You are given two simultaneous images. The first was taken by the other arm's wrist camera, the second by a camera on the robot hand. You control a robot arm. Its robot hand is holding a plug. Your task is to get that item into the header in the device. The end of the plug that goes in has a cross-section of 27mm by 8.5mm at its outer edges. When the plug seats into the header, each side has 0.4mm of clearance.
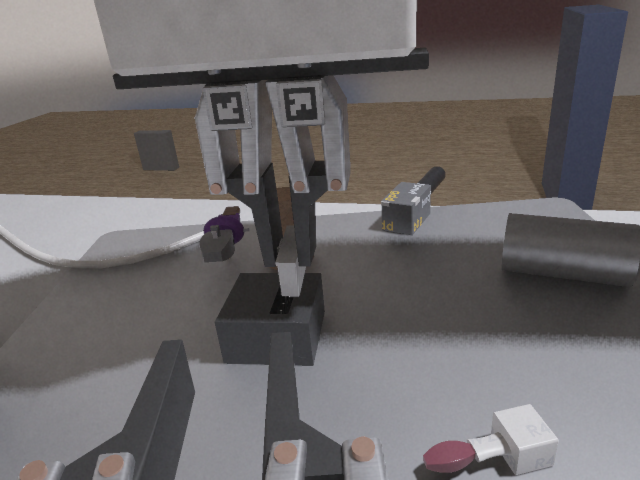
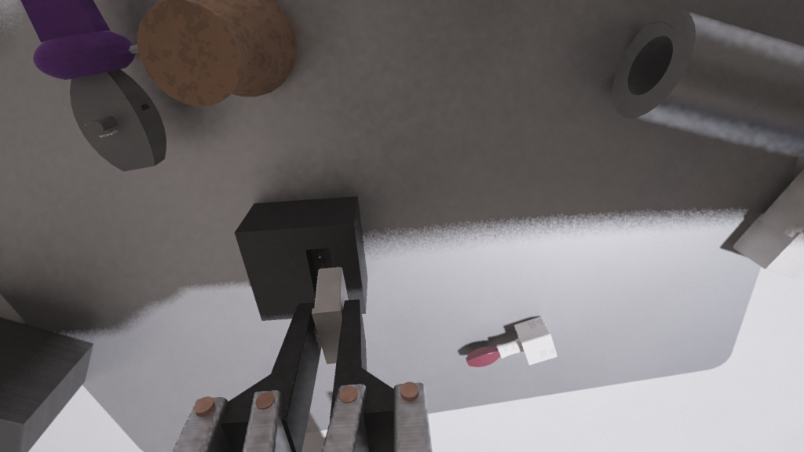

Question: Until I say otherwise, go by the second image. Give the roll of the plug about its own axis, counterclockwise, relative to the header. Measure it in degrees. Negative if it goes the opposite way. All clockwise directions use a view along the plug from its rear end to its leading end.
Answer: 0.0
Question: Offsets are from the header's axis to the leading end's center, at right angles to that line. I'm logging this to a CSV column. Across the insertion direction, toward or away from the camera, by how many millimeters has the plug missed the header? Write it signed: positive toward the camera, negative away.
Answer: 2.6
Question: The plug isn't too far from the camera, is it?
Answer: No, it isn't.
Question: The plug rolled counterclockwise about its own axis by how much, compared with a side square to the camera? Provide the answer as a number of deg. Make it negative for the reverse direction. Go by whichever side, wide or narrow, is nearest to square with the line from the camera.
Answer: 10.6
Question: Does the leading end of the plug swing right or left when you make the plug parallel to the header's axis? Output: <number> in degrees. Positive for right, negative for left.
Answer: 5.0
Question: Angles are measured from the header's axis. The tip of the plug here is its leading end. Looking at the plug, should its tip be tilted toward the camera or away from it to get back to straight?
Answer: away
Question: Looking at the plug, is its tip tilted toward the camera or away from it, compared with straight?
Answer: toward
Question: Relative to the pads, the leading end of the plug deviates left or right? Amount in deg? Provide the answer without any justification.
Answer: 2.5° left
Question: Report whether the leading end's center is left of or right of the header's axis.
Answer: right
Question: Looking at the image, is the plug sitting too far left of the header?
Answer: No
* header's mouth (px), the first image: (284, 297)
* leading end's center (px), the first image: (295, 277)
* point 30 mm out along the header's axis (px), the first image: (276, 244)
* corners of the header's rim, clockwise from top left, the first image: (280, 282), (298, 282), (288, 314), (269, 314)
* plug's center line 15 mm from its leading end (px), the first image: (292, 253)
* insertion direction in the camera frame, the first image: [0.08, 0.89, 0.45]
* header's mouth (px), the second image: (322, 277)
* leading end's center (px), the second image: (335, 292)
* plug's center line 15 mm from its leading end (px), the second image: (333, 325)
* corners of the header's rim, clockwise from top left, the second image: (305, 249), (329, 248), (338, 303), (316, 304)
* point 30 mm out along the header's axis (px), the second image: (310, 331)
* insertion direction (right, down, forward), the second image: [-0.04, -0.49, 0.87]
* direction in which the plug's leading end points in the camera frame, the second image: [-0.09, -0.62, 0.78]
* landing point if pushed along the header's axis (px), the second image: (338, 275)
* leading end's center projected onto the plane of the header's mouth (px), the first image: (297, 296)
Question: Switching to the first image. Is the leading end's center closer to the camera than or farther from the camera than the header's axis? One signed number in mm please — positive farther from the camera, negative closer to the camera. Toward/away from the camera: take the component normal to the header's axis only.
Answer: -1.0
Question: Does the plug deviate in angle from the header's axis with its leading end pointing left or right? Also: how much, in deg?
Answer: 0.1° left
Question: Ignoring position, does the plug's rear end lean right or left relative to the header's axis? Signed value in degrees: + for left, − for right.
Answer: -0.1
